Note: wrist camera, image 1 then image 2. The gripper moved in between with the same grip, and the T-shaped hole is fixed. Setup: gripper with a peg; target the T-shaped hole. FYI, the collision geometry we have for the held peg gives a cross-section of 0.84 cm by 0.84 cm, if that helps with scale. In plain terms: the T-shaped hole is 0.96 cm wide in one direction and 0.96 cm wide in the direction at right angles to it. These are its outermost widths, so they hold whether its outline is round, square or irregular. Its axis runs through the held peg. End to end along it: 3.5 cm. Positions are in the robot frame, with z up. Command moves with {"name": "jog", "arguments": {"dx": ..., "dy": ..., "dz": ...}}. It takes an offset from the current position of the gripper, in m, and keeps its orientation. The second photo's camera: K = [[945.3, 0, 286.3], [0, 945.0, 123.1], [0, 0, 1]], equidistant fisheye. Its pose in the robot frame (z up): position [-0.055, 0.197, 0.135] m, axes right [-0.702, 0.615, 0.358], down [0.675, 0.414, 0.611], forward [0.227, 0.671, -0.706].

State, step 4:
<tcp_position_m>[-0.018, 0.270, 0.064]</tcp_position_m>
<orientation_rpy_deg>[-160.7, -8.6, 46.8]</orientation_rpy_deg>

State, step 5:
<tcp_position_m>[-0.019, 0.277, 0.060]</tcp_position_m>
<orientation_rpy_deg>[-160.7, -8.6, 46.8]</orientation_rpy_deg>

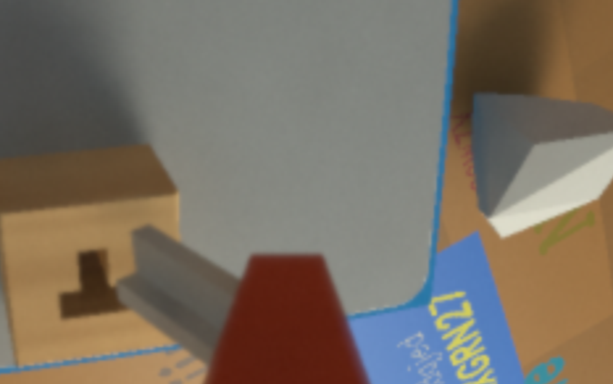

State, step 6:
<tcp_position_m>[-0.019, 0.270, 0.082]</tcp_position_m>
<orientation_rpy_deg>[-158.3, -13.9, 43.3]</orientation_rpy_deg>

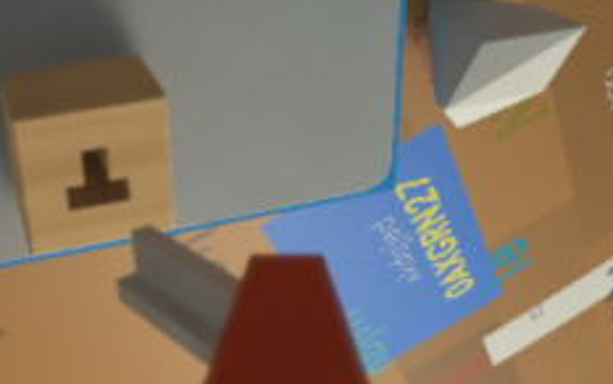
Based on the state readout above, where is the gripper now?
[-0.019, 0.270, 0.082]
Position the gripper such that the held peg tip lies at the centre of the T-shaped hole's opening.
{"name": "jog", "arguments": {"dx": 0.008, "dy": 0.007, "dz": -0.026}}
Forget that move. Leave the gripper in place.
{"name": "jog", "arguments": {"dx": 0.000, "dy": 0.000, "dz": 0.000}}
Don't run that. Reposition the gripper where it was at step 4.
{"name": "jog", "arguments": {"dx": 0.001, "dy": 0.000, "dz": -0.018}}
